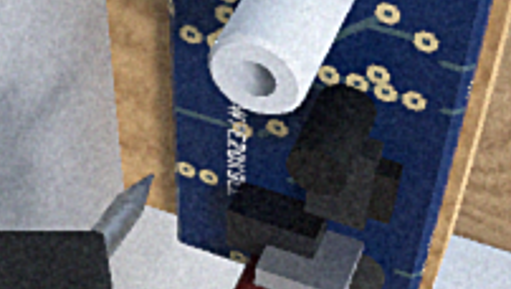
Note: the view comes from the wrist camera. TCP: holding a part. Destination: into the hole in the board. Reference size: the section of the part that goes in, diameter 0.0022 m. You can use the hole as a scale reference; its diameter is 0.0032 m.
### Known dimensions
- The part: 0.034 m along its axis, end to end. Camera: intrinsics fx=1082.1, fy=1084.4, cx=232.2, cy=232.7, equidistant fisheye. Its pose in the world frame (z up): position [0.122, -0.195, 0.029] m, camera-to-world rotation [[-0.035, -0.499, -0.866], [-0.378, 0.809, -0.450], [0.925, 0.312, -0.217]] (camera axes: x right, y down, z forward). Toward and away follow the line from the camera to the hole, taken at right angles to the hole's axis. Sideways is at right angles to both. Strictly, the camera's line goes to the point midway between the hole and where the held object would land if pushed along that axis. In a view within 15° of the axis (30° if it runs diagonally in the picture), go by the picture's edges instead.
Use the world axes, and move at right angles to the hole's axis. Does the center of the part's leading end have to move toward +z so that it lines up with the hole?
yes
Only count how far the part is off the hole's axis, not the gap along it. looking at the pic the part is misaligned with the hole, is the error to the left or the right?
to the left
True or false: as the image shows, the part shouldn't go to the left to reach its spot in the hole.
True
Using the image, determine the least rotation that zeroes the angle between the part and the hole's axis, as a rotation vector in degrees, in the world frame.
[3, 0, 5]
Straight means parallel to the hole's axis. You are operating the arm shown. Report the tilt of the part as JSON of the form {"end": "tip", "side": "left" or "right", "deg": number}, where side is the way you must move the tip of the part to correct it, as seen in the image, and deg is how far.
{"end": "tip", "side": "left", "deg": 5}
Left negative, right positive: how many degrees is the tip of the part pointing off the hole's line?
5°
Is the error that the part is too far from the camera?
Yes
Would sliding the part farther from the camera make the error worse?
Yes
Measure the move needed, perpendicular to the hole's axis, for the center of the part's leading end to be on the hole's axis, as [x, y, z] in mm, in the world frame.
[6.1, -0.8, 5.2]
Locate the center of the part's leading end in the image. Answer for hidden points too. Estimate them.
(151, 175)
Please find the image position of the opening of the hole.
(254, 78)
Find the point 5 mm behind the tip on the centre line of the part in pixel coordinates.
(116, 221)
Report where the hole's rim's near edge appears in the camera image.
(262, 65)
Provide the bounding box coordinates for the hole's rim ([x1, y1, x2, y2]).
[232, 60, 276, 96]
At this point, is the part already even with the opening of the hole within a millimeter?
no
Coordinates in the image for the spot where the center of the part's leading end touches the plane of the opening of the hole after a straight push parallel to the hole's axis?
(185, 118)
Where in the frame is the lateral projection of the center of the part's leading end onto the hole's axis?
(221, 137)
